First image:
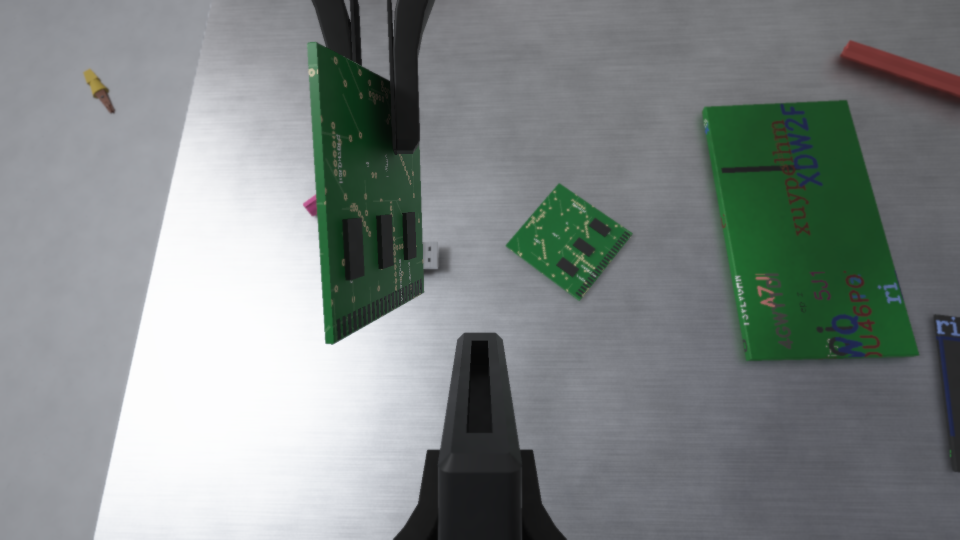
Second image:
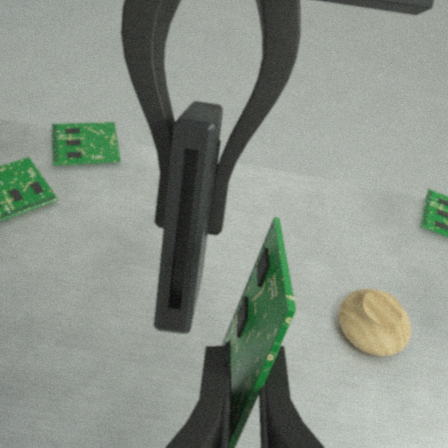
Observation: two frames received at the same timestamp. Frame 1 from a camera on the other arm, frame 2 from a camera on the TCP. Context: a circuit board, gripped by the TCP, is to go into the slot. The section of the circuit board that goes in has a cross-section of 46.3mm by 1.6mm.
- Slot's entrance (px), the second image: (182, 232)
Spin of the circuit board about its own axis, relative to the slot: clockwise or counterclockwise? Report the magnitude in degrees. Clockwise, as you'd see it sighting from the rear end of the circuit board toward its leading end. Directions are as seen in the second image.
Clockwise, 13°
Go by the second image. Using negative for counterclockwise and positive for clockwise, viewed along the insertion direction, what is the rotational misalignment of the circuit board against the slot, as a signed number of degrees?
+13°
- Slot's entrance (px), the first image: (479, 375)
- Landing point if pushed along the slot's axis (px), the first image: (385, 357)
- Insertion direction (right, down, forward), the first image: [0.00, 0.99, 0.14]
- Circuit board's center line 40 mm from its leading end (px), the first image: (376, 115)
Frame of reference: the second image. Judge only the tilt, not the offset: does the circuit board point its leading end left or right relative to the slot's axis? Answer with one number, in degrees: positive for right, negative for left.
-1
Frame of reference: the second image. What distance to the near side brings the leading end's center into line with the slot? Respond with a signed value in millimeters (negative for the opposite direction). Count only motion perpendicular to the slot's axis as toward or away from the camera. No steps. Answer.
10.1
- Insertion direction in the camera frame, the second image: [0.00, -0.26, 0.96]
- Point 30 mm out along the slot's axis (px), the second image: (165, 280)
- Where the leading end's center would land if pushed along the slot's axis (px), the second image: (246, 276)
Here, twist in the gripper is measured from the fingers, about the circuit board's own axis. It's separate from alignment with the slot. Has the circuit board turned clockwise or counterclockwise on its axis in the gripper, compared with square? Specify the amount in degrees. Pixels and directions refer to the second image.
Clockwise, 20°
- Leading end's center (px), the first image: (384, 313)
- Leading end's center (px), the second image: (245, 292)
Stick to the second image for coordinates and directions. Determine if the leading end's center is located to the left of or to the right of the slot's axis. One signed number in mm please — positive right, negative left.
20.2
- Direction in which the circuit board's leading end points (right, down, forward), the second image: [-0.02, -0.27, 0.96]
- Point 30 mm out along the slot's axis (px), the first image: (479, 217)
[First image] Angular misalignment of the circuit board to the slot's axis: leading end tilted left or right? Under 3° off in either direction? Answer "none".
none
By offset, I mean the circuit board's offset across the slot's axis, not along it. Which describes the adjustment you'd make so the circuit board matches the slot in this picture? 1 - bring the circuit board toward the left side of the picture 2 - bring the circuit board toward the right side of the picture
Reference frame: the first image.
2
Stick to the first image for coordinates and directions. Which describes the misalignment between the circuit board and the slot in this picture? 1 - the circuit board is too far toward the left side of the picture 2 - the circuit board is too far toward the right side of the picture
1
